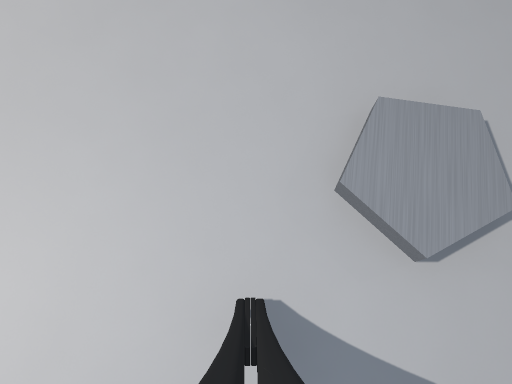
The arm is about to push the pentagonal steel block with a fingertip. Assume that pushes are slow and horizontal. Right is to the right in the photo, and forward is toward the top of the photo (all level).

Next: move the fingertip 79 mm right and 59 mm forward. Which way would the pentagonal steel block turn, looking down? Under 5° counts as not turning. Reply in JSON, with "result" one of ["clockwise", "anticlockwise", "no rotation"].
{"result": "no rotation"}
